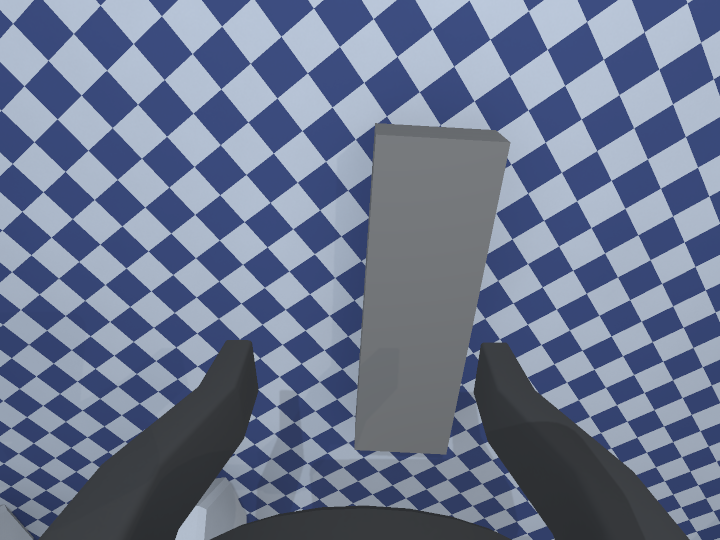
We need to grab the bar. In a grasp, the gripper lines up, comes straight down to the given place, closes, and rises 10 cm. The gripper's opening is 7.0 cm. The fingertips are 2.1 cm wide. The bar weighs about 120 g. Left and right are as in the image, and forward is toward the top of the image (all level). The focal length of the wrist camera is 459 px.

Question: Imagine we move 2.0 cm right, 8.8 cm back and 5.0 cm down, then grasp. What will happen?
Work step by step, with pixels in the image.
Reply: Open fingertips: (336, 438) and (475, 439)
Their height above the table: 1.2 cm
Way in: clear.
The fingers overlap it by 0.8 cm from their tips.
Width at the pads: 4.4 cm
Once gripped, the pads press on it head-on.
Weight: about 120 g
Center of mass: (415, 311), 7.2 cm horizontally from the middle of where it's gripped
The pads can hold that.
Answer: It's held firmly, and lifts cleanly.
